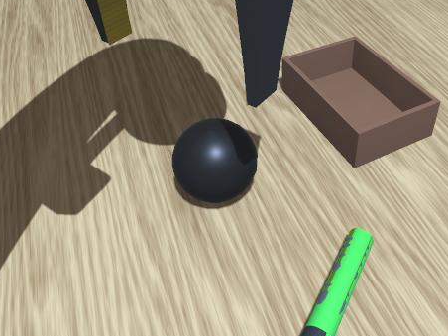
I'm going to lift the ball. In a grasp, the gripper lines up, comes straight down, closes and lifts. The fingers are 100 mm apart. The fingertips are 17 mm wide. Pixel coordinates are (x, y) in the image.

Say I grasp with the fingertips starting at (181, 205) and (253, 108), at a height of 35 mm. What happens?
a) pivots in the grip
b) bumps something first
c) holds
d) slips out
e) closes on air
c
